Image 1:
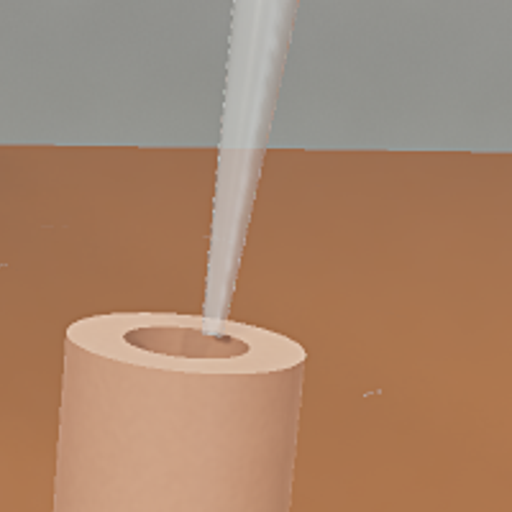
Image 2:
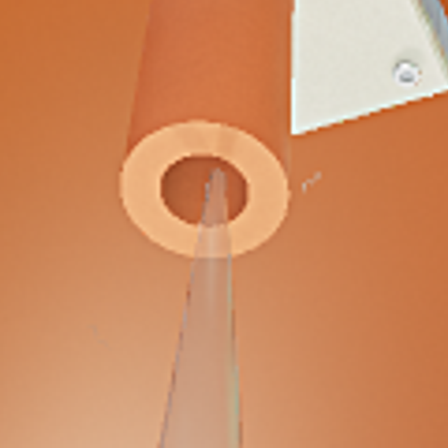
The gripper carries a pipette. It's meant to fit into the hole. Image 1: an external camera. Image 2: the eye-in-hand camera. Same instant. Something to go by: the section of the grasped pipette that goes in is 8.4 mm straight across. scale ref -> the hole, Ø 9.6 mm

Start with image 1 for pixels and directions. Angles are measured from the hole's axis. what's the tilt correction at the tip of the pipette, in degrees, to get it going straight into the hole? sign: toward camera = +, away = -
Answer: -10°
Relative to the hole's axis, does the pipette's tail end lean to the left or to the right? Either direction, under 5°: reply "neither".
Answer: neither
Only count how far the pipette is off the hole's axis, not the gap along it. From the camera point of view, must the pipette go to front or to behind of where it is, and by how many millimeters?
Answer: To front, 2 mm
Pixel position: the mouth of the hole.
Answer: (186, 342)
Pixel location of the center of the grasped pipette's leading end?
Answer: (212, 334)
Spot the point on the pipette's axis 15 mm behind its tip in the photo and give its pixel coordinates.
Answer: (243, 138)
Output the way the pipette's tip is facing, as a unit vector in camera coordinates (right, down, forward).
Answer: [-0.17, 0.97, 0.16]
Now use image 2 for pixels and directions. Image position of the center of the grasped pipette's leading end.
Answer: (217, 175)
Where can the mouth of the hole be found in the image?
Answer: (204, 191)
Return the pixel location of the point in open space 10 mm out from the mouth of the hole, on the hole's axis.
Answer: (197, 261)
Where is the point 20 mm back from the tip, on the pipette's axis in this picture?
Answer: (210, 290)
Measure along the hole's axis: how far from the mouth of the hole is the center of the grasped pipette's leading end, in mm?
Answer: 0 mm
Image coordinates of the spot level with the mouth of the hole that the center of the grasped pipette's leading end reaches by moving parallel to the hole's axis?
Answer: (217, 173)
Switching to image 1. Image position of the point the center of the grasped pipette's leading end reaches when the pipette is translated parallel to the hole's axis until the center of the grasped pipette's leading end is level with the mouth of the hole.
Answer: (211, 338)
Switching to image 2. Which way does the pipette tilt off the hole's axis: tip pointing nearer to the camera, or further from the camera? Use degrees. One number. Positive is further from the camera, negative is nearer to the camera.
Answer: 11
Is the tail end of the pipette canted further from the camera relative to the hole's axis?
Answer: no
